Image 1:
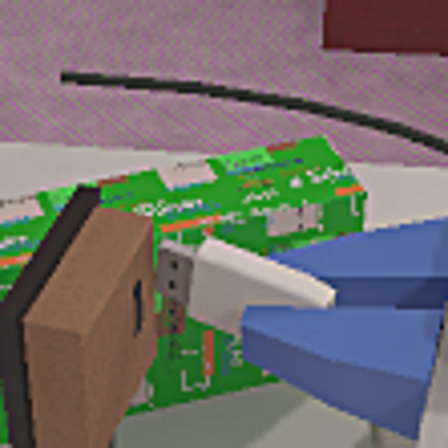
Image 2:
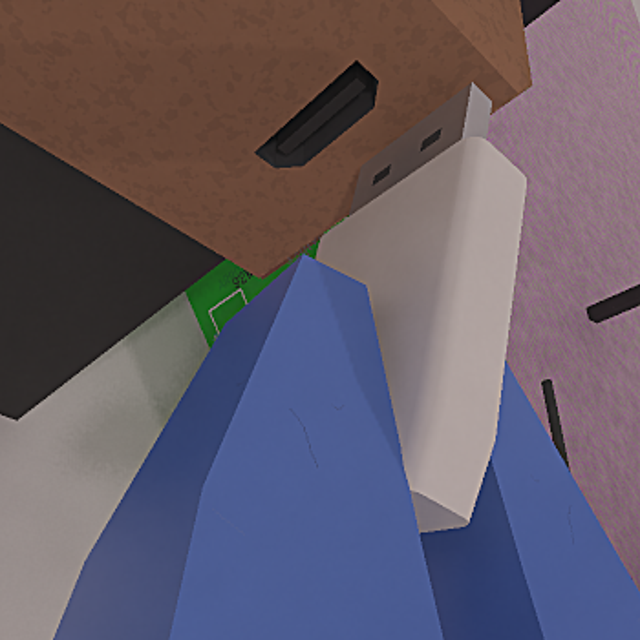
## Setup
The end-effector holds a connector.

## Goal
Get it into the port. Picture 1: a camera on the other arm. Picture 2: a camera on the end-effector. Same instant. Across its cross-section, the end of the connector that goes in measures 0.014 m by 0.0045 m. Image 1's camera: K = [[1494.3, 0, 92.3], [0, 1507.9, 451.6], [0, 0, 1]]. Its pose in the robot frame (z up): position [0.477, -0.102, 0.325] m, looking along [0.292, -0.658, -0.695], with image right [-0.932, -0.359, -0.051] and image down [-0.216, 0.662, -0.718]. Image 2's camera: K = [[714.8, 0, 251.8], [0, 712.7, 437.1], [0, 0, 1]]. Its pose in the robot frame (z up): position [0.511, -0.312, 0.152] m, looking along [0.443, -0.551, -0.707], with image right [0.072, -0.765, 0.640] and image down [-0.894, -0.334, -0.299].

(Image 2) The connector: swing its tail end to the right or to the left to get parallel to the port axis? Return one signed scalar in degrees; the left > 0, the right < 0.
-10

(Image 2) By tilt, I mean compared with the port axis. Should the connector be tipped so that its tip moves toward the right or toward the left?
Its tip should move toward the left.

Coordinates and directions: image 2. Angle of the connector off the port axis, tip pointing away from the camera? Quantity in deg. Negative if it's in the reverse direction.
0

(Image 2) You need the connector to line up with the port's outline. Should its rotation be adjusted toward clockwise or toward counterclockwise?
It should be adjusted toward clockwise.

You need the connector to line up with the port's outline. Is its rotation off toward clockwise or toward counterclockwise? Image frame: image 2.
It's off toward counterclockwise.
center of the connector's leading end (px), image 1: (160, 262)
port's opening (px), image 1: (138, 306)
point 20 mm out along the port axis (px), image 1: (224, 323)
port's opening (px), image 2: (319, 124)
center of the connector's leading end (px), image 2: (428, 139)
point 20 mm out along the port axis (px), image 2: (312, 284)
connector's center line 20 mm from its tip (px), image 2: (394, 308)
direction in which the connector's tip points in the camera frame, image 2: [0.24, -0.88, 0.40]
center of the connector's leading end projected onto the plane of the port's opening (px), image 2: (427, 118)
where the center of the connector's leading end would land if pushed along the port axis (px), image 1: (148, 259)
